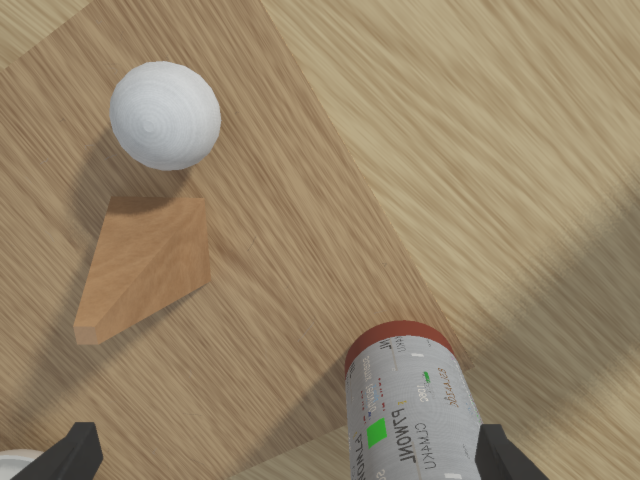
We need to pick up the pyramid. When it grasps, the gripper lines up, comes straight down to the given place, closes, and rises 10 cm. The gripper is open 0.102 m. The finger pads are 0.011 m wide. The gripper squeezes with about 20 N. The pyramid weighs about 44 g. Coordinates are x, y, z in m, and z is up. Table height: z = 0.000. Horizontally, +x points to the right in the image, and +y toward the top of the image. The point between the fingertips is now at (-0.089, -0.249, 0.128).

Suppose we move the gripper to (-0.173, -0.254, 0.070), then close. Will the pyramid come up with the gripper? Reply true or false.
true

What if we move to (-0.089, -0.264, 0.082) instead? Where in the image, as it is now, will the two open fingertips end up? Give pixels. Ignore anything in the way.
(161, 374) and (434, 375)
